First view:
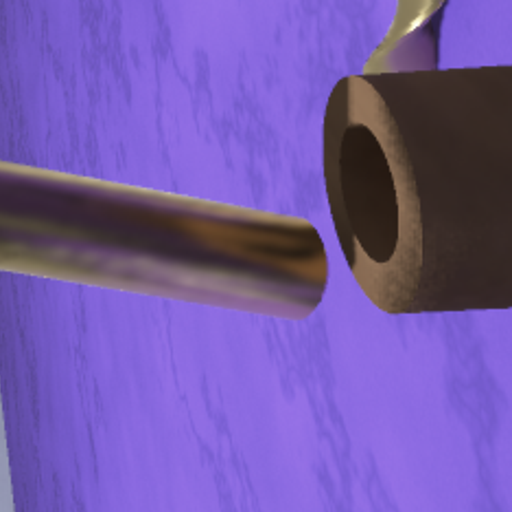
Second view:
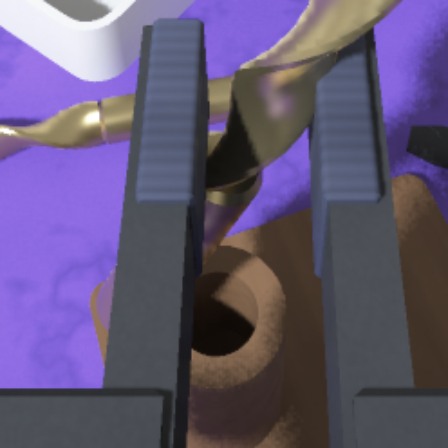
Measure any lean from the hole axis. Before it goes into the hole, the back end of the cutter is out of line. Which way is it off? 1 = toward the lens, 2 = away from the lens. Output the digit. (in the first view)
1
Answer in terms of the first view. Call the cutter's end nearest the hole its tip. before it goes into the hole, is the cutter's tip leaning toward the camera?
no
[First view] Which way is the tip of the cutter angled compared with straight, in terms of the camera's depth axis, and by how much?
Away from the camera, 18°
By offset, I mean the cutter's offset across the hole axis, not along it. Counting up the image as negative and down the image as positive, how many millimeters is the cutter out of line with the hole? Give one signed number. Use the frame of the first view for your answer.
+7 mm
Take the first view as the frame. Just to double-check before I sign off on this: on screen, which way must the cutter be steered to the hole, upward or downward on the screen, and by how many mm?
Upward, 7 mm
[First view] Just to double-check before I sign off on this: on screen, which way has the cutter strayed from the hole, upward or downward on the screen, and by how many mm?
Downward, 7 mm
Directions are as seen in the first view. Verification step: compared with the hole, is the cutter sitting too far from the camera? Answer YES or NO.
YES
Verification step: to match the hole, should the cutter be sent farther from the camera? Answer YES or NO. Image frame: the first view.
NO
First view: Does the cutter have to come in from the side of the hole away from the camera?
Yes
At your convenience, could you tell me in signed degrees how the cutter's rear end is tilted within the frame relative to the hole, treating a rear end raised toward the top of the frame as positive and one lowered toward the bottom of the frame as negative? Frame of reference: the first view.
+12°
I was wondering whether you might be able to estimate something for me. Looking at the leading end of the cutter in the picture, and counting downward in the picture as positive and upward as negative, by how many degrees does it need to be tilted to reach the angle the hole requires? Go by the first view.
-12°
